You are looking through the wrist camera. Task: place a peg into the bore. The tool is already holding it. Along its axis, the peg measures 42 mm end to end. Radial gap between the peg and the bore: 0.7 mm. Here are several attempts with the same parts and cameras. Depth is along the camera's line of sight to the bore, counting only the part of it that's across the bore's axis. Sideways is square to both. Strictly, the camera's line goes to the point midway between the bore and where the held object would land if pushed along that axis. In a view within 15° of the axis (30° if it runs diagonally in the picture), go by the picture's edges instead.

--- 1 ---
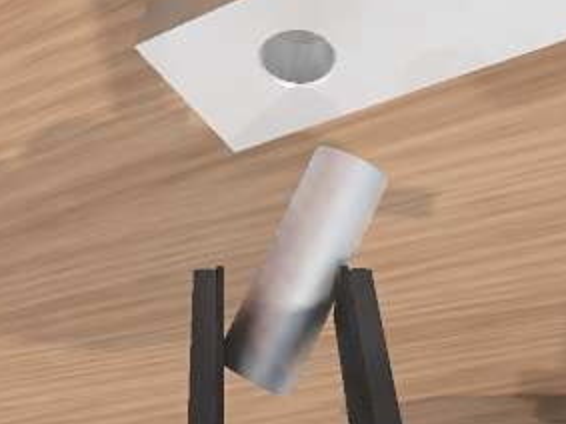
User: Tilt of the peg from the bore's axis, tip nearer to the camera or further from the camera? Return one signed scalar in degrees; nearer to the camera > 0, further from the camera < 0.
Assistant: 24
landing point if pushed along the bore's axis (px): (351, 63)

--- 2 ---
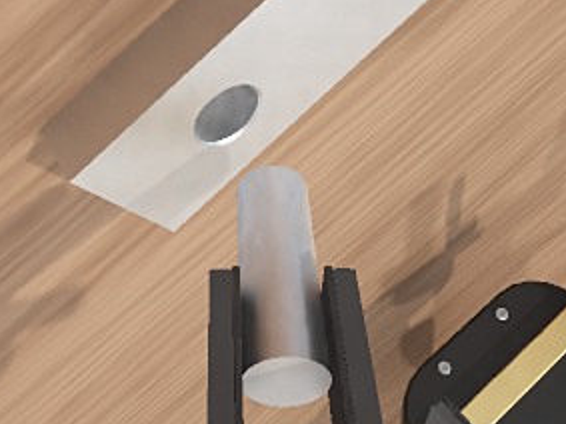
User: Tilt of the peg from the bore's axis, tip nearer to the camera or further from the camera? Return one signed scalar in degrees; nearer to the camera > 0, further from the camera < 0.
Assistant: -22
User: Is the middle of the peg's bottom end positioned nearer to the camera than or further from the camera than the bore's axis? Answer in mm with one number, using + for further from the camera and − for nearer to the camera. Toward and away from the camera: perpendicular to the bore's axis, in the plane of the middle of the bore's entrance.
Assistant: 6
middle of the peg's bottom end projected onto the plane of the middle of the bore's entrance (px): (228, 135)

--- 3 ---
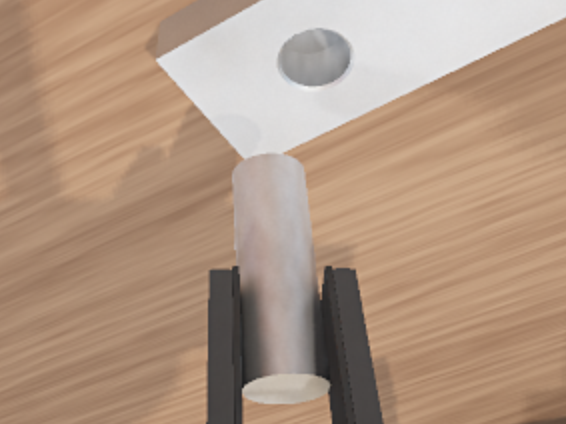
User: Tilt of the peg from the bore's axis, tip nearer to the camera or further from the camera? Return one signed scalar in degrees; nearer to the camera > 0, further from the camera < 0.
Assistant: 11
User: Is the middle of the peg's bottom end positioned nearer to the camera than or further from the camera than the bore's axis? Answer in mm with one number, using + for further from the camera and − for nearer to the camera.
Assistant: 6
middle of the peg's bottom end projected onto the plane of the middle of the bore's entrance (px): (262, 88)

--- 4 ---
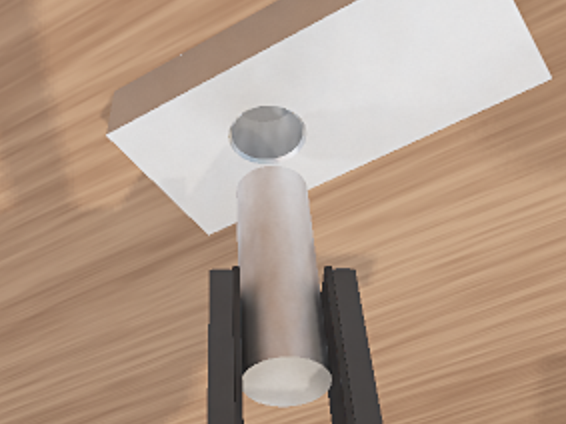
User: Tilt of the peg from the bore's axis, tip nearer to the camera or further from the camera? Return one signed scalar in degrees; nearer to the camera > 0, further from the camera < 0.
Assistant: 0
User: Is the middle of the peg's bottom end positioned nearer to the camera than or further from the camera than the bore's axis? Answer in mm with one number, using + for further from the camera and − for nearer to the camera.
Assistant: 0
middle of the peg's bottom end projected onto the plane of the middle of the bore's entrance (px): (267, 135)

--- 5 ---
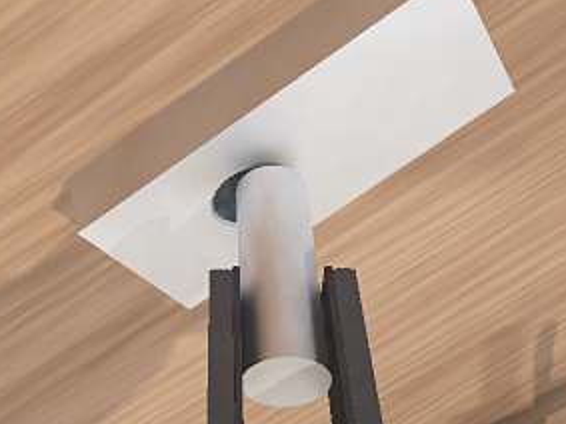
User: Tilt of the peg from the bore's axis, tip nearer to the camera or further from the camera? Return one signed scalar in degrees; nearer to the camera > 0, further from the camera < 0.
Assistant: -6
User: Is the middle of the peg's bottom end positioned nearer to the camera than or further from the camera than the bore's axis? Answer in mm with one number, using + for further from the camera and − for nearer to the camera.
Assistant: -2
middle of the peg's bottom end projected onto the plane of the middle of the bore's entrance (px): (267, 182)

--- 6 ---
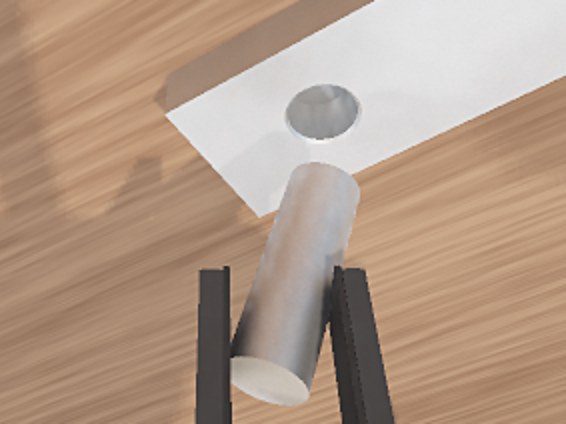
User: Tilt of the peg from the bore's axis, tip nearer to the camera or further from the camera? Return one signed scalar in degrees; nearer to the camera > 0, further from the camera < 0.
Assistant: 3
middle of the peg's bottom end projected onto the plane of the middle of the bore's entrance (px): (312, 115)

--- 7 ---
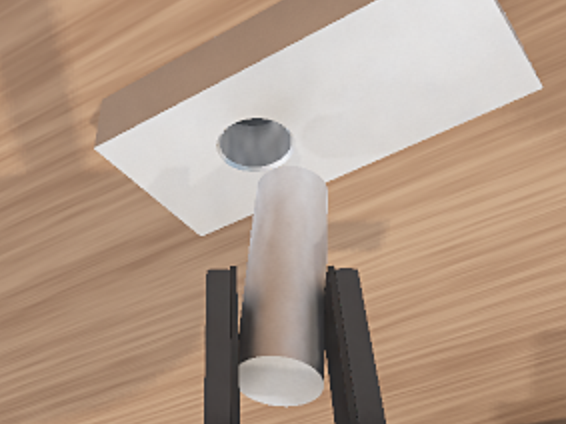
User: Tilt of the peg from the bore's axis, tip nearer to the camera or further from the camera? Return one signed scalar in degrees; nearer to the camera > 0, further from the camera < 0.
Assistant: -5
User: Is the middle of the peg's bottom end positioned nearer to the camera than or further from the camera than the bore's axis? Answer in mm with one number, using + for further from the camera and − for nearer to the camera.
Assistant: -2
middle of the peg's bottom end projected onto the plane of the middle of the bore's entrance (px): (287, 137)

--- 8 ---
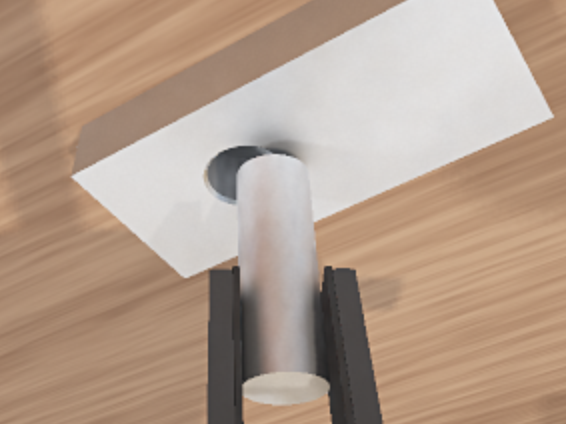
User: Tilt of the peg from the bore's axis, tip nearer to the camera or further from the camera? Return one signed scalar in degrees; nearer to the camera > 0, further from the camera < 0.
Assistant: 10
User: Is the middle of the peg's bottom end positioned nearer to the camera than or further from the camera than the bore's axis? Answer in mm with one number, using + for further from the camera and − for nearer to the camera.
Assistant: -3
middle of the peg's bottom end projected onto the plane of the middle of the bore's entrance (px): (272, 166)
